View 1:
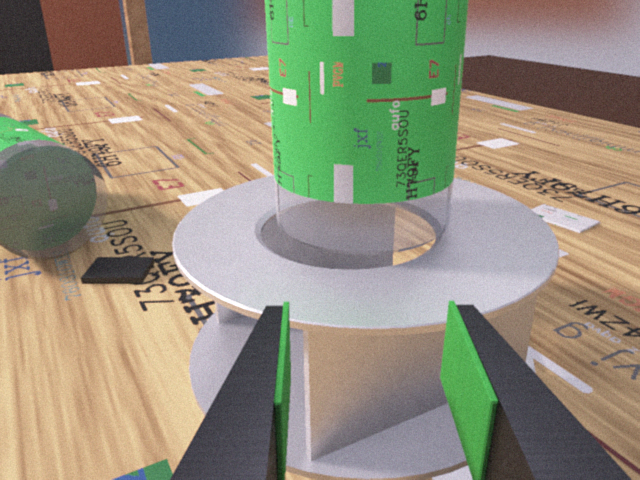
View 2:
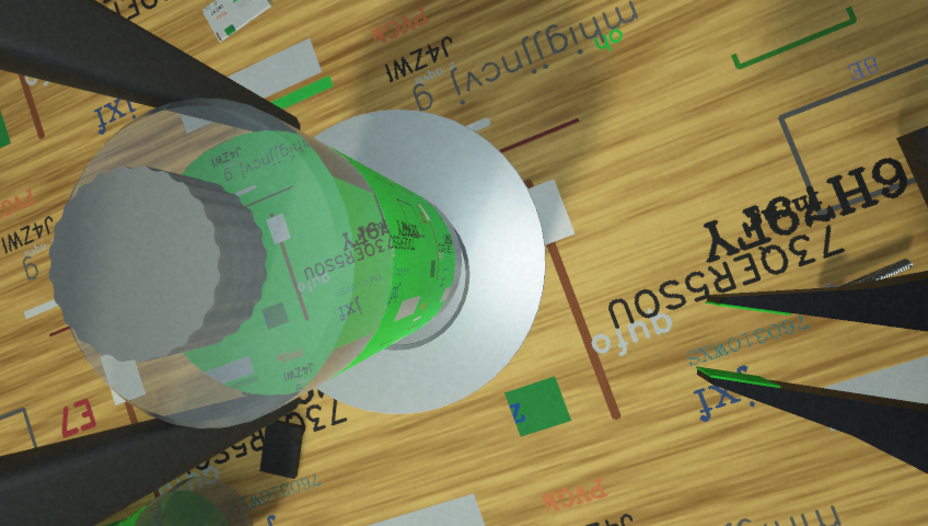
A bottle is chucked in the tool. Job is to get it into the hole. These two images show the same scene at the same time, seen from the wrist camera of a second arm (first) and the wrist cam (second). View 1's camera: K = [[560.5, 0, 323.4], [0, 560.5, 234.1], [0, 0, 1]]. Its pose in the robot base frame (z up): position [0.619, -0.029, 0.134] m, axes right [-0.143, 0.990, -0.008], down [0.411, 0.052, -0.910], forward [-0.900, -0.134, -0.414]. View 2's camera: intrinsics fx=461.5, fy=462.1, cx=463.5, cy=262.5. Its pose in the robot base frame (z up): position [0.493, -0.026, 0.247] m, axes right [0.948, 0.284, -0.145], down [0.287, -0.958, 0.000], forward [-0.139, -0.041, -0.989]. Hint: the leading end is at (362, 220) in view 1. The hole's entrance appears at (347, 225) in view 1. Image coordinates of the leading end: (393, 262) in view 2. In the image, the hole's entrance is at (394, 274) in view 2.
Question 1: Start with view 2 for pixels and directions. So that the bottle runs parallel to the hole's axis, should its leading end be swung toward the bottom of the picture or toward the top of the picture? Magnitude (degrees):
0.2° down

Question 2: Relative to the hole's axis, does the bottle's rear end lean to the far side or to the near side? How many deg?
0.9° to the far side

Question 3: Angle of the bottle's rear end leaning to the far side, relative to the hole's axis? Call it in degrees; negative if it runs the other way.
+0.9
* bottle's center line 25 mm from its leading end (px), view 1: (363, 151)
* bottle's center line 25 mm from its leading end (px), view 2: (372, 262)
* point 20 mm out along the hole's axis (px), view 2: (379, 275)
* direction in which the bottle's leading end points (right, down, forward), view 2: [0.16, 0.00, 0.99]
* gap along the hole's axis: 1.7 mm
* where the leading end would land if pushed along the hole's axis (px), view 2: (394, 262)
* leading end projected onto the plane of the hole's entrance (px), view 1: (362, 224)

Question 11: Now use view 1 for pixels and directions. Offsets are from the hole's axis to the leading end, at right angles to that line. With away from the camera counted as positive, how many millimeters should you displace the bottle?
-1.2 mm

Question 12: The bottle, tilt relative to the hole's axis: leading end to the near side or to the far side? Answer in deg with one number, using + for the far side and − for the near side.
-0.9
